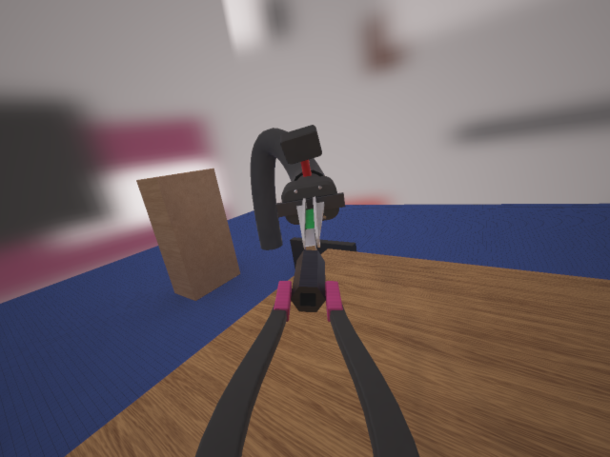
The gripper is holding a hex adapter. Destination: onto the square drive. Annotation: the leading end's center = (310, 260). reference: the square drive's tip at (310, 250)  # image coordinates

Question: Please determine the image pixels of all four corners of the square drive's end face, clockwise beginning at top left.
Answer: (305, 246), (314, 245), (316, 253), (307, 255)
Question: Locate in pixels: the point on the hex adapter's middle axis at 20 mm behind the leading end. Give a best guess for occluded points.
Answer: (309, 274)
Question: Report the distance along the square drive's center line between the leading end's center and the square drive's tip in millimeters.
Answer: 23.3 mm
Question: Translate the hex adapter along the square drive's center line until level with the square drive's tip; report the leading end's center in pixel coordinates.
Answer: (310, 247)
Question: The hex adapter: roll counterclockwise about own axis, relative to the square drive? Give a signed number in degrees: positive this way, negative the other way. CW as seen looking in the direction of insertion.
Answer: -10
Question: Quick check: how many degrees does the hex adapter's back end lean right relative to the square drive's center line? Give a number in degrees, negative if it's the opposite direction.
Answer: -2
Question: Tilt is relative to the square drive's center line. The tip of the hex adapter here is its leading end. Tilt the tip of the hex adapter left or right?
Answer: Left
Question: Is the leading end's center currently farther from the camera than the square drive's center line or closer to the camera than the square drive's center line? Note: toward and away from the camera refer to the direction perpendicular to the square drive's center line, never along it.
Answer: Closer
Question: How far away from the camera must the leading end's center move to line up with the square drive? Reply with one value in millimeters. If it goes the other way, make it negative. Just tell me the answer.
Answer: +2.9
